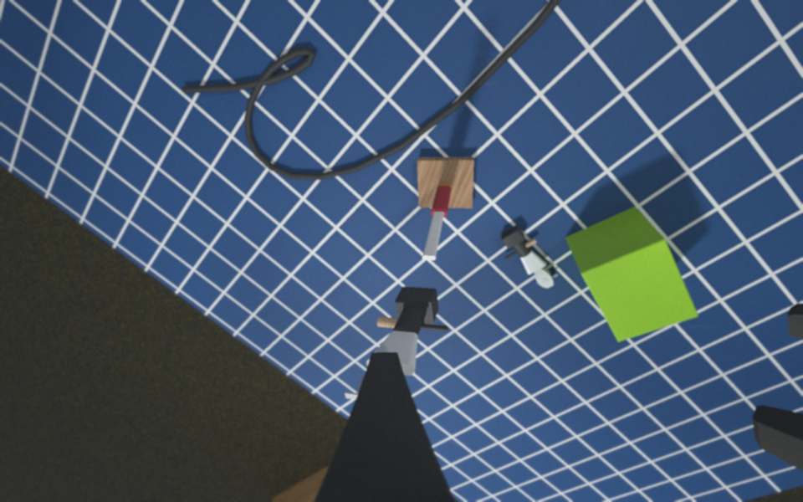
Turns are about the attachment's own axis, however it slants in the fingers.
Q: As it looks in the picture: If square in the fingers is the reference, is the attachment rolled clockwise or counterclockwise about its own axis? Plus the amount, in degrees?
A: Counterclockwise, 7°

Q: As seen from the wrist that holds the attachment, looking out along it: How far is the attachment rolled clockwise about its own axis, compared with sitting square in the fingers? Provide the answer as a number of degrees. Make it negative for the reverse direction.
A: -7

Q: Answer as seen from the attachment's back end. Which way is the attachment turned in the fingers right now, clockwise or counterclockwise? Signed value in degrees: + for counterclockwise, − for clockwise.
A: +7
